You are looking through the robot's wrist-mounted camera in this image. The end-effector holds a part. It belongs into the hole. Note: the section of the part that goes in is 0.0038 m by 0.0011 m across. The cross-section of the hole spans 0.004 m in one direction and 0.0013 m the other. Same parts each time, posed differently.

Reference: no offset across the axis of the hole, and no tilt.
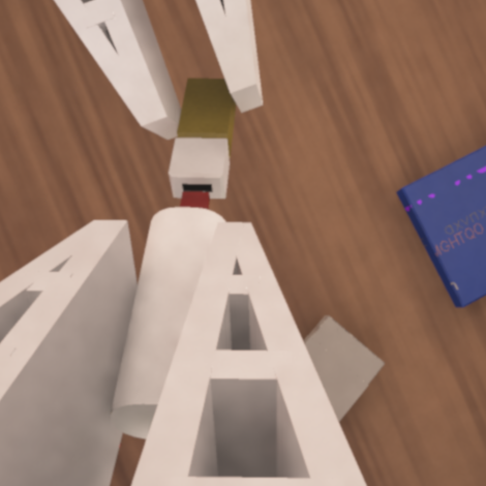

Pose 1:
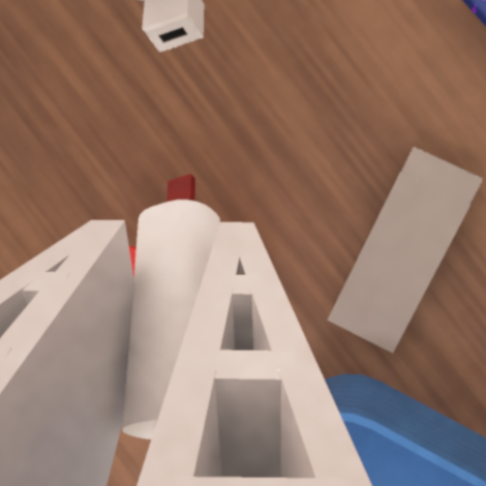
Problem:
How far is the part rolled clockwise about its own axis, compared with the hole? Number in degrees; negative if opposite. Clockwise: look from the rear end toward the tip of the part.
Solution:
-4
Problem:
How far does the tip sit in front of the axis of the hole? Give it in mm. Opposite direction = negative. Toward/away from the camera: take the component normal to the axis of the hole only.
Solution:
-3.3
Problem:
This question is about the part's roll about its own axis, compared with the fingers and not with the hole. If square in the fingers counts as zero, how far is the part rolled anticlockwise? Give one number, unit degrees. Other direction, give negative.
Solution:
+25

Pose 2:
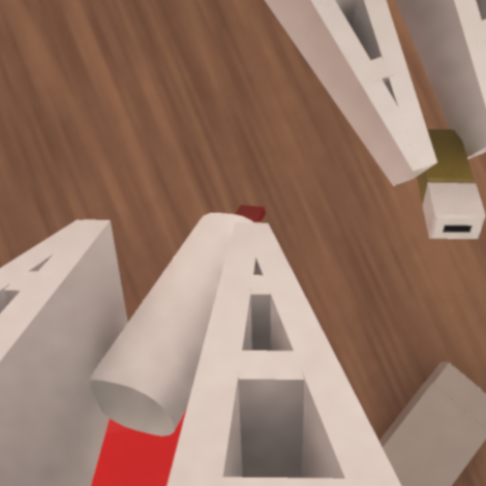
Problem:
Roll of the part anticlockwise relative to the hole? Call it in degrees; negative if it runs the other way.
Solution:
+12
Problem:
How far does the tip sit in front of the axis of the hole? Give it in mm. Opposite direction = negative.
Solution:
+9.9
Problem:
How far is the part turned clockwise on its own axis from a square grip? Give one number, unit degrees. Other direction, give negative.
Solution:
-12

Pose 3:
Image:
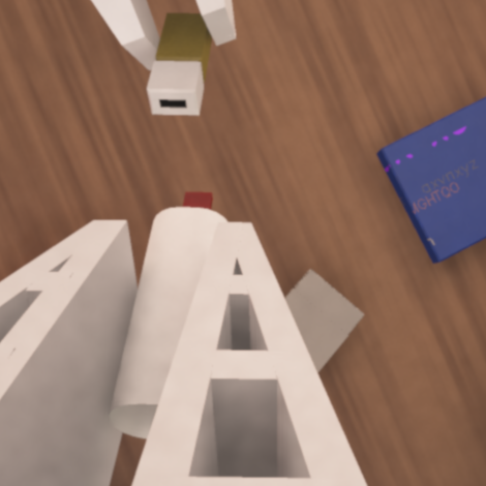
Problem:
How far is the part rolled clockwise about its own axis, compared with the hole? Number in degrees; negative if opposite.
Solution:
0
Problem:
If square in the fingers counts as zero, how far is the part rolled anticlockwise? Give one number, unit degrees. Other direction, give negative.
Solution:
0

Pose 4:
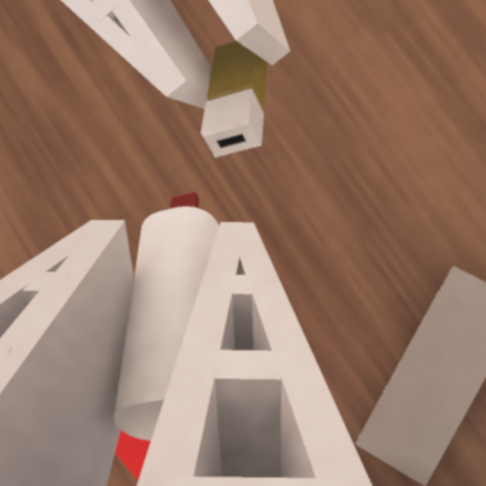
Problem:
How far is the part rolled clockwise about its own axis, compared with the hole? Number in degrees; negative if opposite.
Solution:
+4
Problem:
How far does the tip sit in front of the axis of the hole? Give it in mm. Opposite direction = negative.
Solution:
-4.0
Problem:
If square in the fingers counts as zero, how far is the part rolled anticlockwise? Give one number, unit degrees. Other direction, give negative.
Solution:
+16

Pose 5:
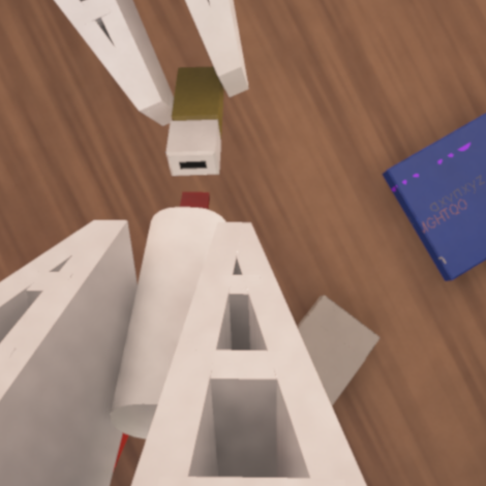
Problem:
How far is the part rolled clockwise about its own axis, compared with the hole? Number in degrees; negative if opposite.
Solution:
+2
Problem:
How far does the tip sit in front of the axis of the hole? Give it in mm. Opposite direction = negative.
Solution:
+4.1
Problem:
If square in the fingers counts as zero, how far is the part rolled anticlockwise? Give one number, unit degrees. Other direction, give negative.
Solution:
0
